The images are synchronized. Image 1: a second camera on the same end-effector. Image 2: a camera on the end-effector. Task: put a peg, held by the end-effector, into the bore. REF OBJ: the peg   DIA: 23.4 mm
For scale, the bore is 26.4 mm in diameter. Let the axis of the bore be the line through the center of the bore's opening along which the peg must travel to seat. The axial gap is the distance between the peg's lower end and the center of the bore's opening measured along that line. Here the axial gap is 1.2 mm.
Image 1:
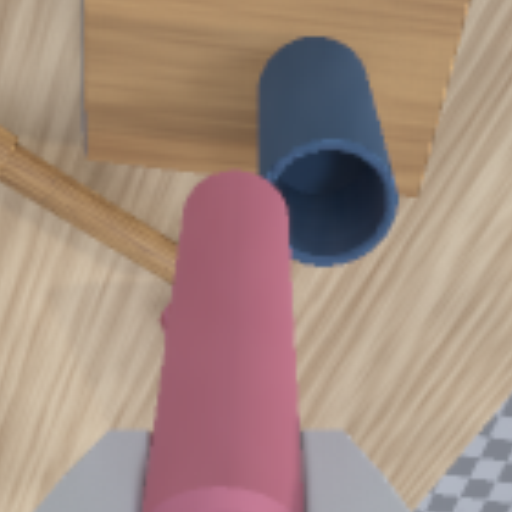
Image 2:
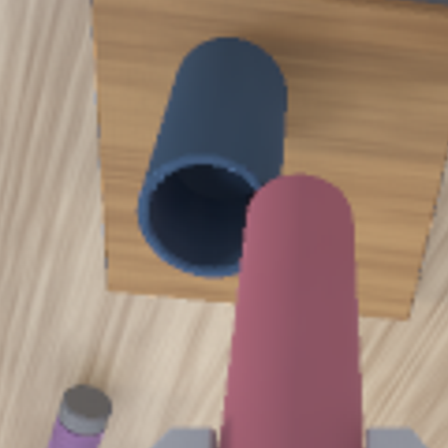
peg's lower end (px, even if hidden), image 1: (235, 215)
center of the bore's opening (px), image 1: (327, 207)
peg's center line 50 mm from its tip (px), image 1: (229, 351)
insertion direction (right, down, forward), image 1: [0.00, -0.65, 0.76]
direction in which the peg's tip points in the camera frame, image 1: [0.00, -0.65, 0.76]
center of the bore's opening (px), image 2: (208, 220)
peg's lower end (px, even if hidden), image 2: (300, 217)
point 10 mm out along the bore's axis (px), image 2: (203, 244)
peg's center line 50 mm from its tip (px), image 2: (295, 364)
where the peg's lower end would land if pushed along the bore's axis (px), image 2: (300, 214)
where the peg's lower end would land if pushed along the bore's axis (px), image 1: (235, 212)
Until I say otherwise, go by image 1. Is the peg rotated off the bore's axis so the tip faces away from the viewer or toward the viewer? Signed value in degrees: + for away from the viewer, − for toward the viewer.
0
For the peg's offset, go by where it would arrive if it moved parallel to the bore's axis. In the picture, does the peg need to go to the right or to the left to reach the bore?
It needs to go to the right.
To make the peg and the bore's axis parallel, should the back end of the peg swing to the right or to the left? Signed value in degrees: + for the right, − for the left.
0
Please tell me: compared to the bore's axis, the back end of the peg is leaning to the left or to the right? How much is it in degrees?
0 deg
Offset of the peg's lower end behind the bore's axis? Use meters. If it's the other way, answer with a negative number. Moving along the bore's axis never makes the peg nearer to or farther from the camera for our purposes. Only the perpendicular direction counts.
0.0002
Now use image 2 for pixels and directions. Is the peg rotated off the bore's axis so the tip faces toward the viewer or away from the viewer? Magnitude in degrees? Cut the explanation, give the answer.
0 deg
